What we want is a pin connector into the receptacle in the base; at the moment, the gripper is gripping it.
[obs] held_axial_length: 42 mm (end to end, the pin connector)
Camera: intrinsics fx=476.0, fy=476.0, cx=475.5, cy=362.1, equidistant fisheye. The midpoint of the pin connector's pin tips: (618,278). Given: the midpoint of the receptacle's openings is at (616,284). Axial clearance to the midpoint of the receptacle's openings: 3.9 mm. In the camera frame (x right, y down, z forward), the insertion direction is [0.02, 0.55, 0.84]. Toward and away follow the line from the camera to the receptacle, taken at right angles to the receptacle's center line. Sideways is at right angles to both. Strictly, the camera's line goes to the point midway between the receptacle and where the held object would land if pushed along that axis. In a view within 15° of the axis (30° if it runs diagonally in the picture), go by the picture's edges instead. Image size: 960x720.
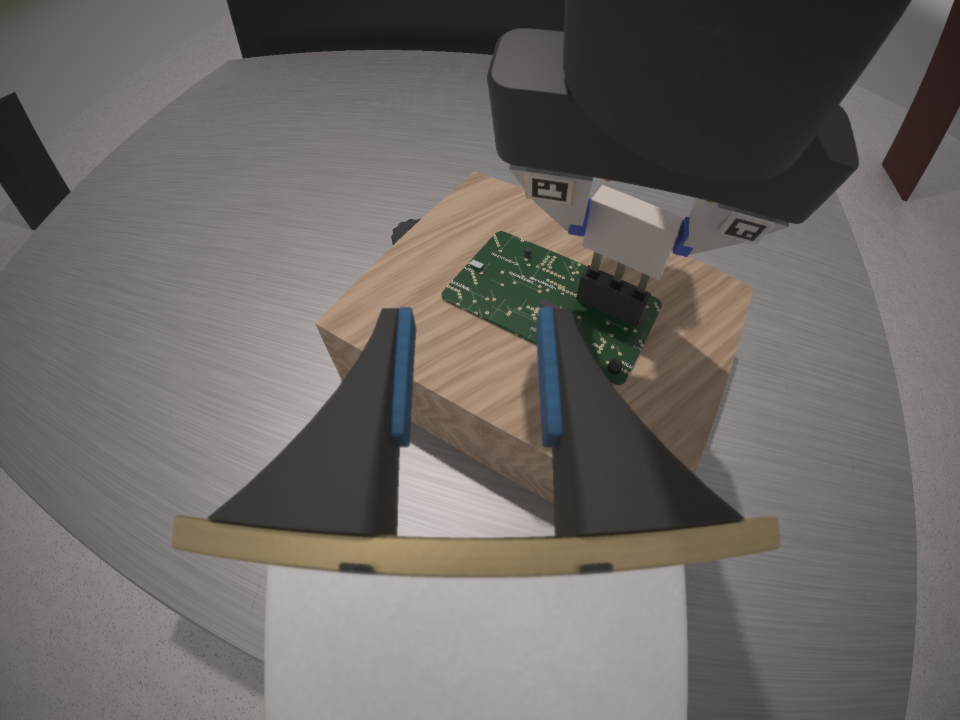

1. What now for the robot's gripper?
It's lined up and straight, so guide it straight in.
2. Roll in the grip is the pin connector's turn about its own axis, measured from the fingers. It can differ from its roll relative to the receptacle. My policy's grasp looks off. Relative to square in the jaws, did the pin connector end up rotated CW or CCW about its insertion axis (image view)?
CW
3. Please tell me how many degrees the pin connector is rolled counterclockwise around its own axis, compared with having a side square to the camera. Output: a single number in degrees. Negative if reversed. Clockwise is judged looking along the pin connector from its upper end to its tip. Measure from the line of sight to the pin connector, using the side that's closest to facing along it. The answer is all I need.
-9
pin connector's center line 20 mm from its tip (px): (627,247)
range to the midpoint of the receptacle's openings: 22.9 cm
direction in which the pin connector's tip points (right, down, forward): [0.02, 0.55, 0.84]
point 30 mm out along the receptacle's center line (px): (630,237)
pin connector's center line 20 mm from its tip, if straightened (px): (627,247)
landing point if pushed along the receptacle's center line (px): (616,284)
